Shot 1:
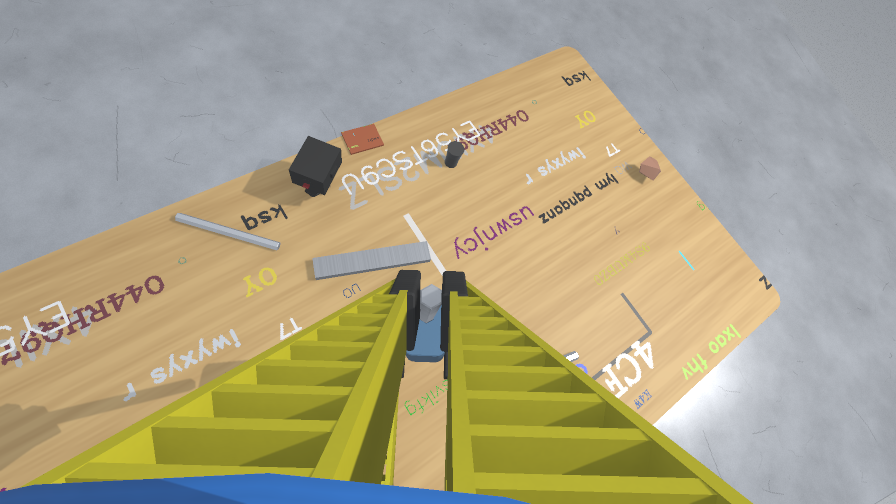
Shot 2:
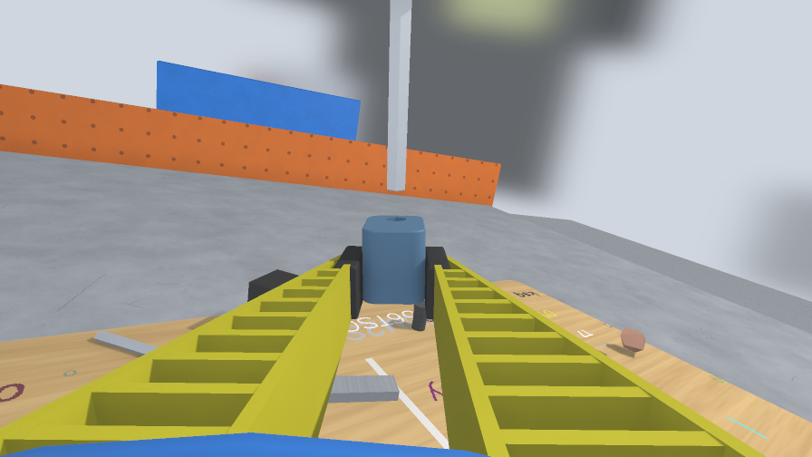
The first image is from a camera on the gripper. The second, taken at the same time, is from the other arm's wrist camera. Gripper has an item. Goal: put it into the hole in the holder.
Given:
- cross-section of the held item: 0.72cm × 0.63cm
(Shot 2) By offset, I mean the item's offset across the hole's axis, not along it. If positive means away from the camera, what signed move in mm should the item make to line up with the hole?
+2.4 mm
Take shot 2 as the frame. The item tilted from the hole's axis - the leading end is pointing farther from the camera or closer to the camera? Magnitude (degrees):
Farther, 9°
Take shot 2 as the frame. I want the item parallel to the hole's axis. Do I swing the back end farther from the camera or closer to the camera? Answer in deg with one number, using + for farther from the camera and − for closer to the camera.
9
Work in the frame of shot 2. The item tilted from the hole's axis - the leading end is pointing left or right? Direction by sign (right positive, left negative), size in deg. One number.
-1
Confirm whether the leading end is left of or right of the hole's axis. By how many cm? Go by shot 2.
Left, 0.01 cm
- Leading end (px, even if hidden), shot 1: [426, 315]
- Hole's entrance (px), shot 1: [426, 315]
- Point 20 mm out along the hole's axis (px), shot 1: [426, 305]
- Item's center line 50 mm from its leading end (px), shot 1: [428, 305]
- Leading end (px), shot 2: [395, 189]
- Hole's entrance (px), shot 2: [396, 219]
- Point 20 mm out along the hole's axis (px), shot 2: [396, 163]
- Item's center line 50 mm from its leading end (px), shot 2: [400, 28]
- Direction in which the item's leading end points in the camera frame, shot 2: [-0.04, 0.93, 0.36]
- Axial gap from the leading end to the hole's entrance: 1.11 cm
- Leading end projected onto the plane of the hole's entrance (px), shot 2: [395, 220]
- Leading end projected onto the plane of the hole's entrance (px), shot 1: [426, 320]
